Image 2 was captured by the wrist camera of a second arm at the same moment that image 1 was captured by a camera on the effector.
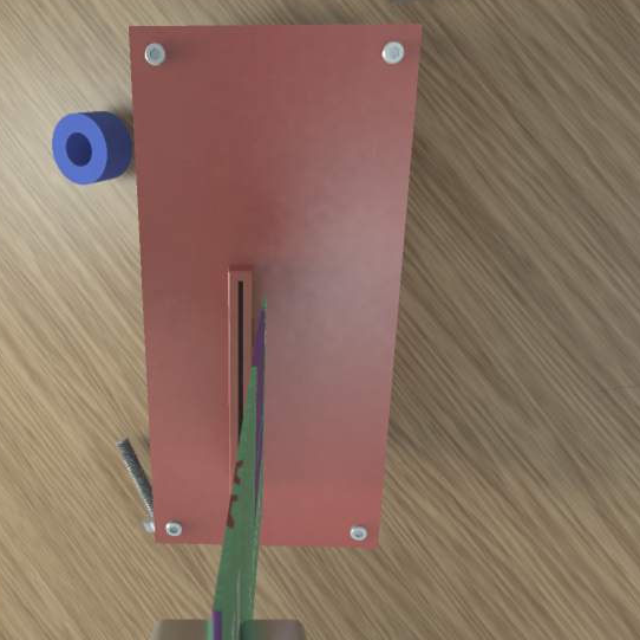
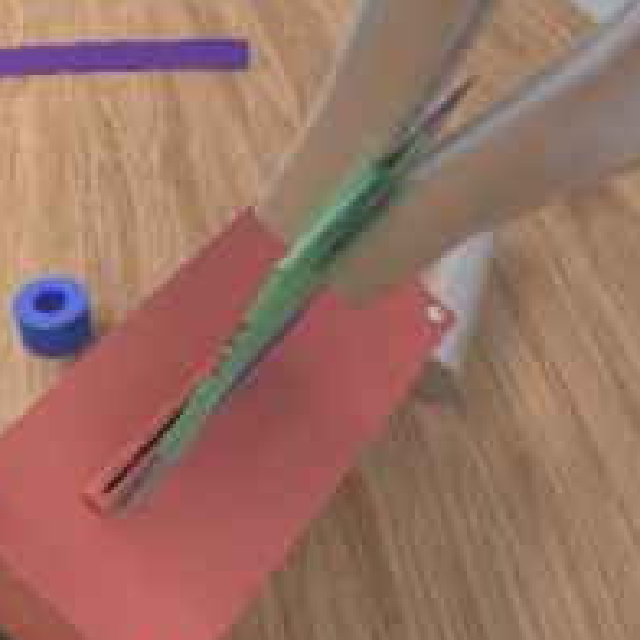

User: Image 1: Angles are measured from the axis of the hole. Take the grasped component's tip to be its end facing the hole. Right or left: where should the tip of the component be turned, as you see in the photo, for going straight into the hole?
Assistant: left
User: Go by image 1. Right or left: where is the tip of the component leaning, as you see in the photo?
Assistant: right
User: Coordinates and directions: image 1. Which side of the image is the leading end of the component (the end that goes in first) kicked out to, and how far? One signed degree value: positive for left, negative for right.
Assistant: -4°
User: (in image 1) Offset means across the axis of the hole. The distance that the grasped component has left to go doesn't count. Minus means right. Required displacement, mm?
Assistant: 5 mm
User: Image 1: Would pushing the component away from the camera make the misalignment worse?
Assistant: Yes
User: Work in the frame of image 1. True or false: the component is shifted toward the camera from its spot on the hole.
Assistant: False
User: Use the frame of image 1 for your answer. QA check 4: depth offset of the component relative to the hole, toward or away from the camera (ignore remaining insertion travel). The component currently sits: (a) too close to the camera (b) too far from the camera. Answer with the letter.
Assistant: b
